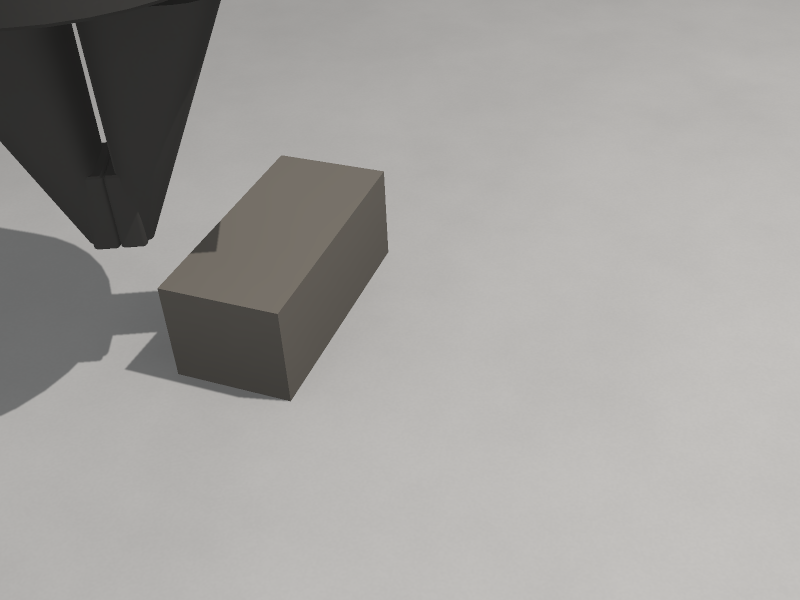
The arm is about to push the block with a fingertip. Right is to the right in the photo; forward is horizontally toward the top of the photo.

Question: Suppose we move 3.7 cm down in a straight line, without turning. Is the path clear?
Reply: No
